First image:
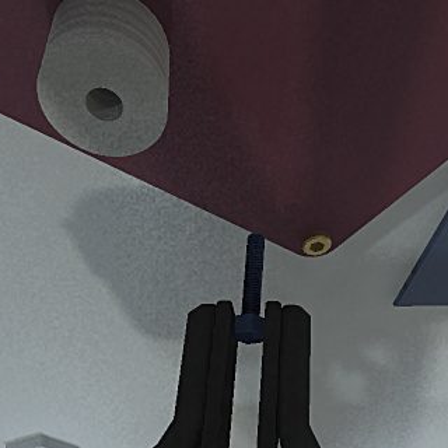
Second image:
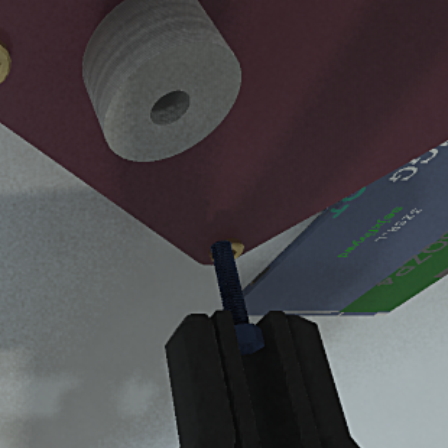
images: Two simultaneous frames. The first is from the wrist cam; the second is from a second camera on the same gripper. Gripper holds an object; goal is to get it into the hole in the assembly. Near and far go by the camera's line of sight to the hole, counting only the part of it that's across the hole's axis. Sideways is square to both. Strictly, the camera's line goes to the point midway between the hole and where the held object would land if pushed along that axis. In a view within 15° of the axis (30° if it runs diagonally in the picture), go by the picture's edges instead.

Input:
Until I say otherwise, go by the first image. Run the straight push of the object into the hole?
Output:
No. Swing the object's rear end 7° to the right and 6° toward the viewer, pivoting on its tip. Move the object 21 mm to the left and 22 mm toward the viewer. Then guide it straight in.
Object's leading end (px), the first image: [256, 237]
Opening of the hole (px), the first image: [104, 105]
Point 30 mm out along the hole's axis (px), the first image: [74, 310]
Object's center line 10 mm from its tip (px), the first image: [252, 289]
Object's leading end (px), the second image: [220, 245]
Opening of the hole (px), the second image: [170, 108]
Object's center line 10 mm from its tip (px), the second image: [232, 299]
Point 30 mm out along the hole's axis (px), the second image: [277, 320]
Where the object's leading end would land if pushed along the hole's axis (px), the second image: [219, 243]
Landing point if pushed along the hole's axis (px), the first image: [256, 236]
